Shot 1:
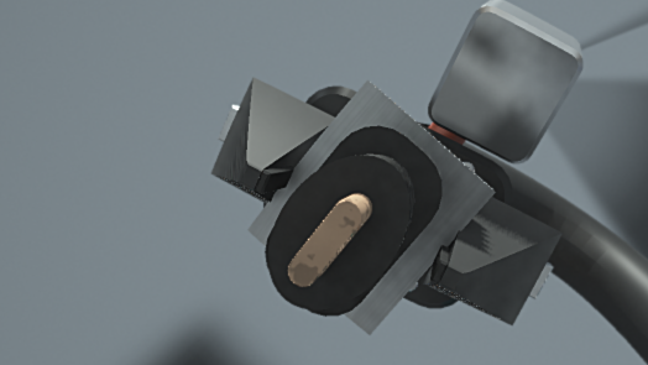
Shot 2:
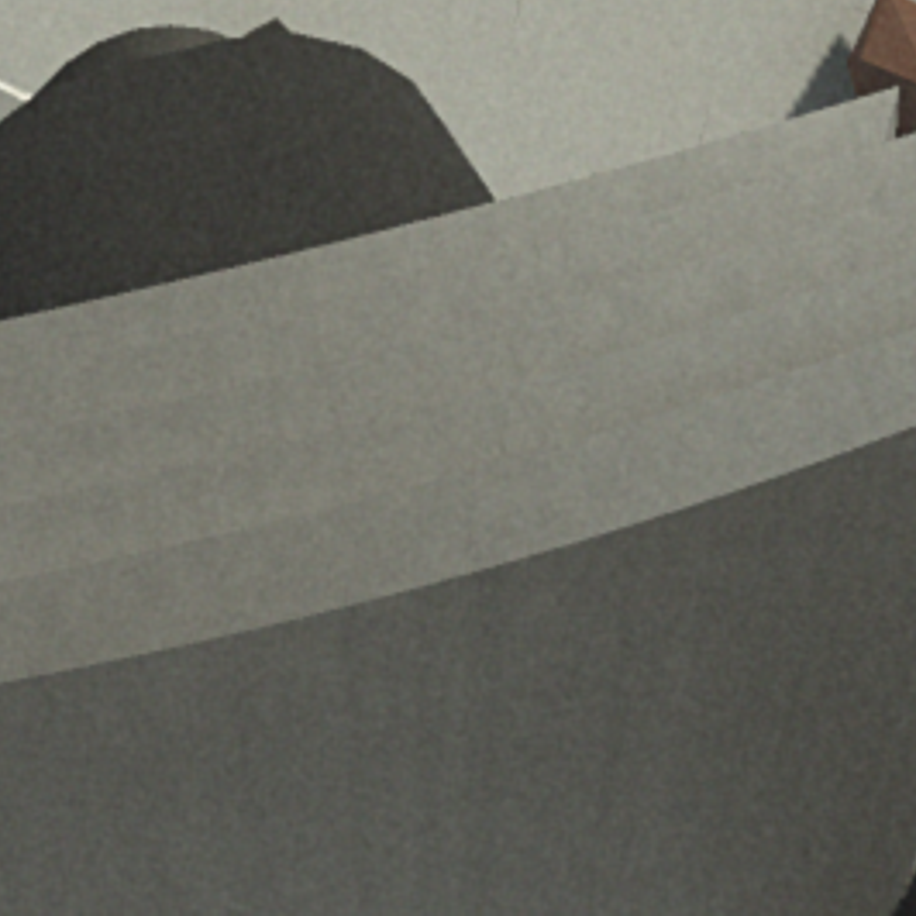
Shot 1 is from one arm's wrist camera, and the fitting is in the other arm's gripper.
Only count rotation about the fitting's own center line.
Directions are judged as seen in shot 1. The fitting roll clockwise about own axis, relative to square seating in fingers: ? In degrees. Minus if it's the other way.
14

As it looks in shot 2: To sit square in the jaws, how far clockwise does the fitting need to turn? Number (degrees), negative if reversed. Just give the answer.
14

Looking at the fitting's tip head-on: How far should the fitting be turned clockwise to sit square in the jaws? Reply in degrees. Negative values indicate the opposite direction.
-14

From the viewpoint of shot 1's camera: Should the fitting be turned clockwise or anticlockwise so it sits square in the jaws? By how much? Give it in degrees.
anticlockwise, 14°
